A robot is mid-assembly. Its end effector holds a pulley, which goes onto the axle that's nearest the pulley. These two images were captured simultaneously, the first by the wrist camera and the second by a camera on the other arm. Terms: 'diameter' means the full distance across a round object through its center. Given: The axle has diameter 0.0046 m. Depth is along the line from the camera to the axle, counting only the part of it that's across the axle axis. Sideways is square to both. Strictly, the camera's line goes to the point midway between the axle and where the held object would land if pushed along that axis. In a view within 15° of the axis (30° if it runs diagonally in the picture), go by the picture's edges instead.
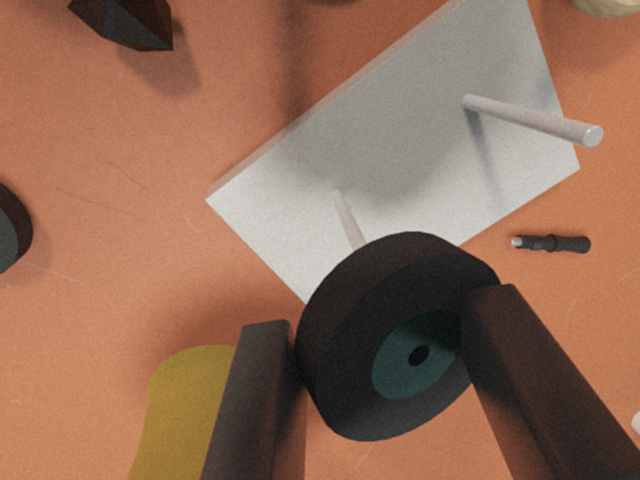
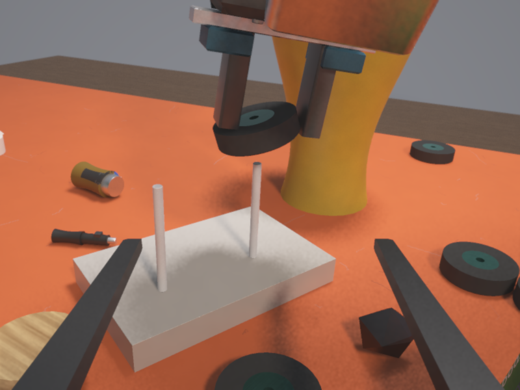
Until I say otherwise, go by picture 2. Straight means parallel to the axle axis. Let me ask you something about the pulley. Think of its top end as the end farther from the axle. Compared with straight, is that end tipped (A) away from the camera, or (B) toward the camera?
B

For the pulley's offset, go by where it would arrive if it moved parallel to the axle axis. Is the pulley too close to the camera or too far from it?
Too far

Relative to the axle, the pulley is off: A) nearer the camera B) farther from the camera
B

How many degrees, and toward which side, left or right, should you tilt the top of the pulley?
16 degrees, right

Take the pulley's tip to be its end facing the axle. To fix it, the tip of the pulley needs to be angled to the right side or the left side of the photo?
It needs to be angled to the left side.

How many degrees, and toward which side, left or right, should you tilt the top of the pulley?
16 degrees, right
